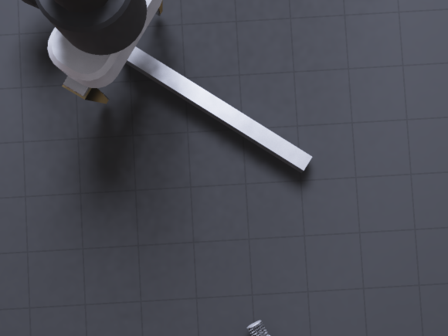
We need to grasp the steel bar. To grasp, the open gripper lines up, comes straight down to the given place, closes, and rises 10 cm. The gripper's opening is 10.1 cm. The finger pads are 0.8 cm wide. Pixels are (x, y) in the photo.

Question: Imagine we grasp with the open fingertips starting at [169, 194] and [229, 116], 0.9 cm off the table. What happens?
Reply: A finger hits the steel bar on the way in.
